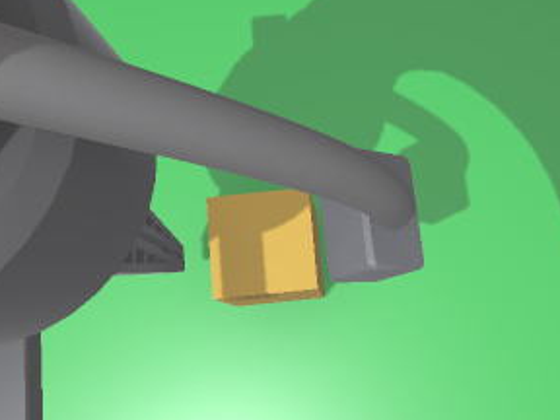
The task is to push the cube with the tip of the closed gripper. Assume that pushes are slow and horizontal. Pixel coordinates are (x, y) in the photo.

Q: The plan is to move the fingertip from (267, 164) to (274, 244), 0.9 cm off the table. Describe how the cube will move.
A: It slides along with almost no turn.

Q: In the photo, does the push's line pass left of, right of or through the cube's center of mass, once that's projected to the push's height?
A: Through it

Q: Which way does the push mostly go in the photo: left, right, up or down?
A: down
